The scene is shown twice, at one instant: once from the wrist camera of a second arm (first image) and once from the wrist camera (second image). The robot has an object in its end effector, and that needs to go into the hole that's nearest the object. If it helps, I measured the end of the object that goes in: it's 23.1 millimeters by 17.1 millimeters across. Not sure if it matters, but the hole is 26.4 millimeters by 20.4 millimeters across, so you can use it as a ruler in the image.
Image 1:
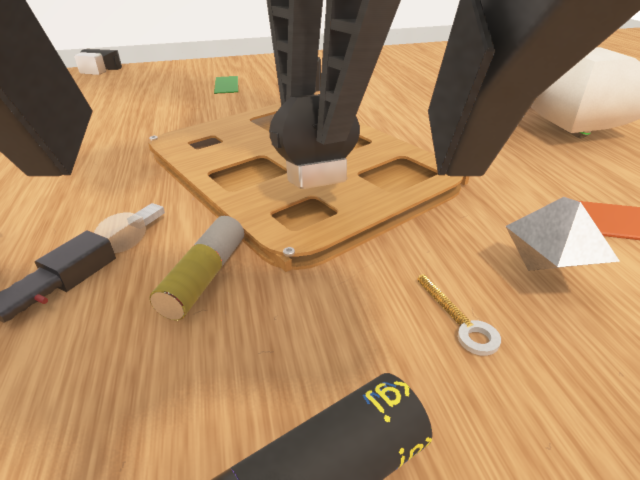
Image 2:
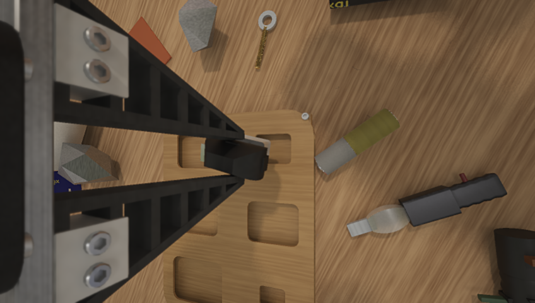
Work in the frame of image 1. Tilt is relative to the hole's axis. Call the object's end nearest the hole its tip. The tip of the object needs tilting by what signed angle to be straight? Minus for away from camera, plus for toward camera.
-13.6°
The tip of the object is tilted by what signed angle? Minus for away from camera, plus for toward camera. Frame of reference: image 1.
+13.6°
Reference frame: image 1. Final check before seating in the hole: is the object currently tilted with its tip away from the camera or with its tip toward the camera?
It is tilted with its tip 13.6° toward the camera.
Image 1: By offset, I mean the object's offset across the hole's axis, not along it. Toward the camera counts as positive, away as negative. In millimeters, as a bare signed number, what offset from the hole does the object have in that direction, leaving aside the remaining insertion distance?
-6
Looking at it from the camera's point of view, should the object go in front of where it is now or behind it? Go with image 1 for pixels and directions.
front
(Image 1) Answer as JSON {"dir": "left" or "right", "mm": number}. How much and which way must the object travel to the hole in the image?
{"dir": "left", "mm": 6}
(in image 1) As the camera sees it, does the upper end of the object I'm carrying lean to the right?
No
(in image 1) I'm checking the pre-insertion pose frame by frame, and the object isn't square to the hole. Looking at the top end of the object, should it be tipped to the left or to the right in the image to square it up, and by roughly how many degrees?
To the right, about 1.8°
